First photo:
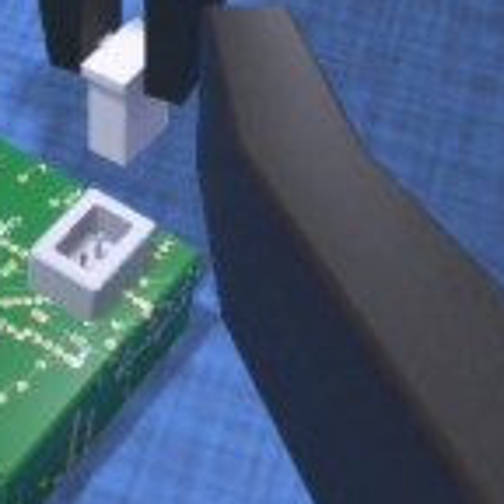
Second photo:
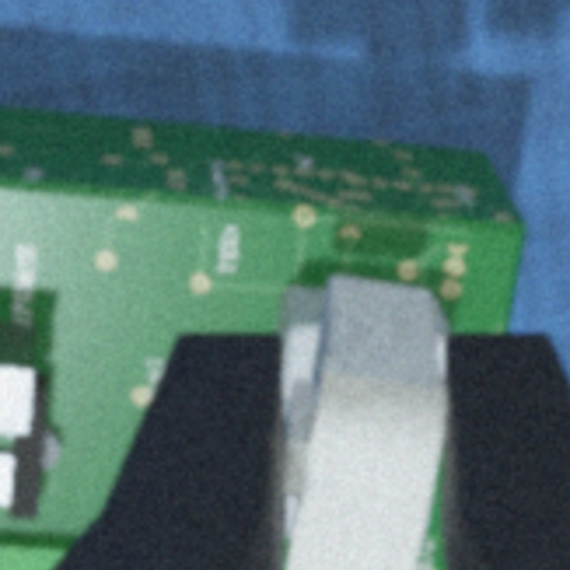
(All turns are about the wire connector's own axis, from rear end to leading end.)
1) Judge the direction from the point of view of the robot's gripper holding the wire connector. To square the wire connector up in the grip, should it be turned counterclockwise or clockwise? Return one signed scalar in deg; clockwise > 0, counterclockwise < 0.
-10
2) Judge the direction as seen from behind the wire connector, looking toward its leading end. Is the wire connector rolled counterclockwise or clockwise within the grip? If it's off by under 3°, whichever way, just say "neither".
Clockwise
